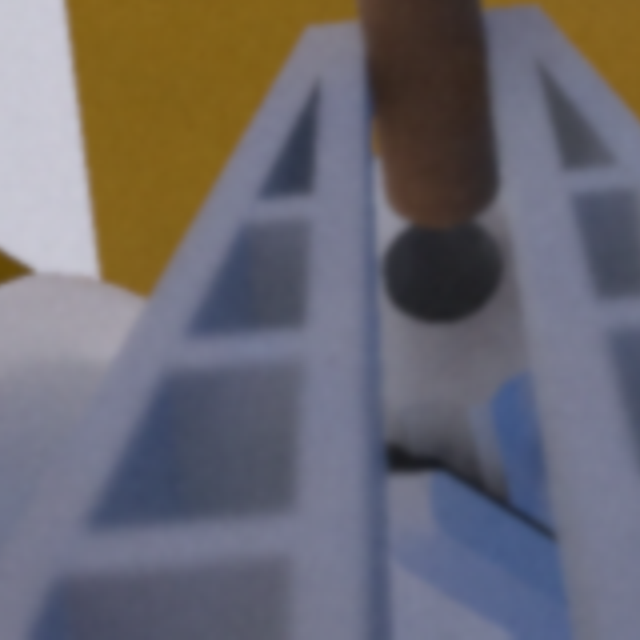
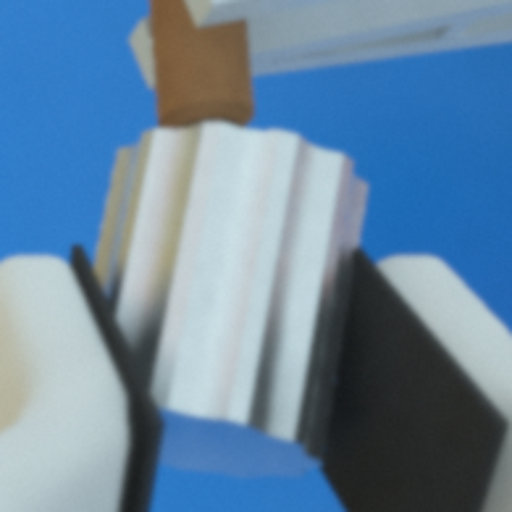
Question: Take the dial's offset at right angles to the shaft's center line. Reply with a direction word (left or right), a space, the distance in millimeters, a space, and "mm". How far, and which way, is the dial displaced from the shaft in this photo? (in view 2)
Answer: right 2 mm
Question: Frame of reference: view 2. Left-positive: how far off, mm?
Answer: -2 mm
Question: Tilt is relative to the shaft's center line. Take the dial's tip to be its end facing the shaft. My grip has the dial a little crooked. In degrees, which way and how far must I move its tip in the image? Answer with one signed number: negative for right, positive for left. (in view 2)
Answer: 14°
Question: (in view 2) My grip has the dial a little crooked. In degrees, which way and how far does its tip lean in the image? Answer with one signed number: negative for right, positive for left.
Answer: -14°
